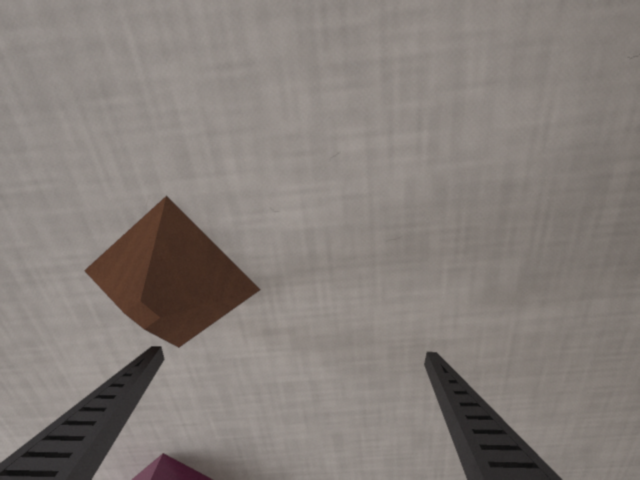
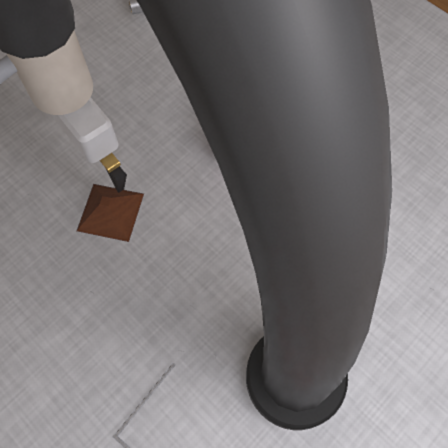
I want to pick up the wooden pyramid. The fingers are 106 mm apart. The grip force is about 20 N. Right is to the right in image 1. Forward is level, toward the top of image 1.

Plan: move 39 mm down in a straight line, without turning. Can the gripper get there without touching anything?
No.
